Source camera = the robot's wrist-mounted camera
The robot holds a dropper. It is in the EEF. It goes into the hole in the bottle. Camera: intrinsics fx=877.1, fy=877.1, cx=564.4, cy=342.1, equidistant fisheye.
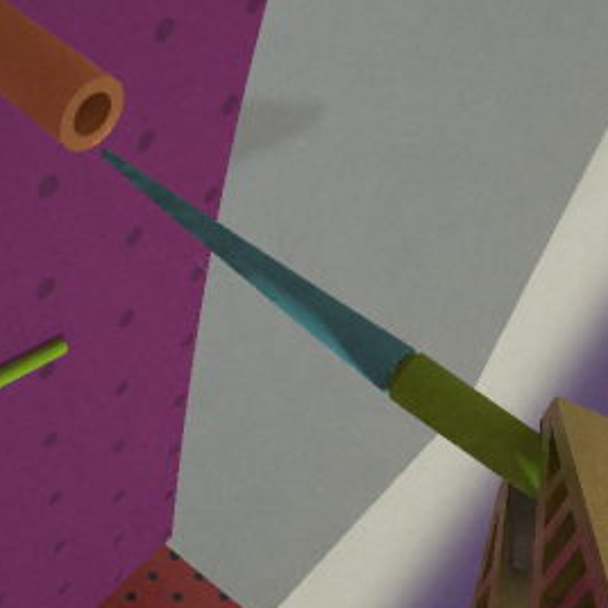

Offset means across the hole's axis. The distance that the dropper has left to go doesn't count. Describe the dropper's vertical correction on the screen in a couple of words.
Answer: Move it up
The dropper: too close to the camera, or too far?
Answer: Too close
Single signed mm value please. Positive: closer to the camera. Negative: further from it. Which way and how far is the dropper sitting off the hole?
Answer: 0.9
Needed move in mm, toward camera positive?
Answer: -0.9 mm
